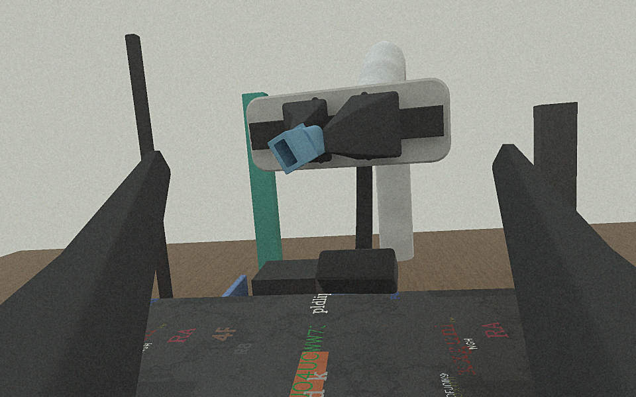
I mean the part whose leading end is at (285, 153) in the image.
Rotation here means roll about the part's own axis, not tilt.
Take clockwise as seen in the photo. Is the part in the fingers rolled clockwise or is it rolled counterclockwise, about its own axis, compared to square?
counterclockwise
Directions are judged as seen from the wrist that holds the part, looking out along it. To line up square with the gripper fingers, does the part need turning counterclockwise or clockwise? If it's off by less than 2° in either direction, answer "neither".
counterclockwise
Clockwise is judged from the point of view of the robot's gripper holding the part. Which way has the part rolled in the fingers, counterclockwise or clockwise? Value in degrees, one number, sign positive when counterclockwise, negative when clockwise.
-26
